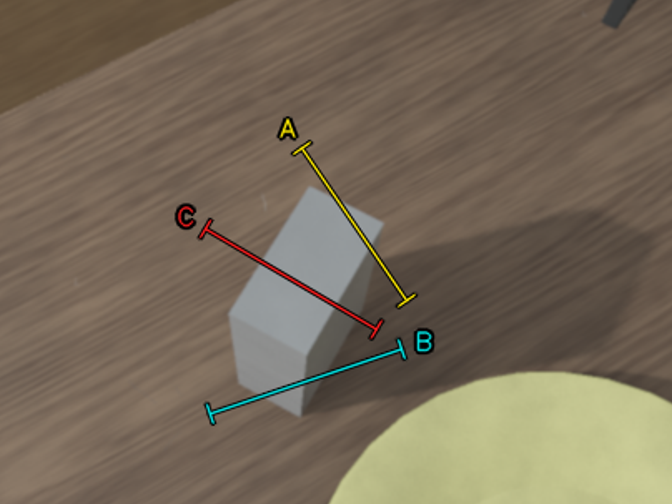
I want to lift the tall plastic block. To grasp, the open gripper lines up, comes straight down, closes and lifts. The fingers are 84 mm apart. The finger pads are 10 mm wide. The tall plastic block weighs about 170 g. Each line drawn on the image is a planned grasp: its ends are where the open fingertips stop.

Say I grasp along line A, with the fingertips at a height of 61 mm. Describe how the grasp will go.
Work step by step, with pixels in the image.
Open fingertips: (301, 148) and (406, 300)
Way in: clear.
The fingers overlap it by 29 mm from their tips.
They meet a corner or a slope.
That's too steep for friction to hold.
Answer: It slips out as the fingers close.
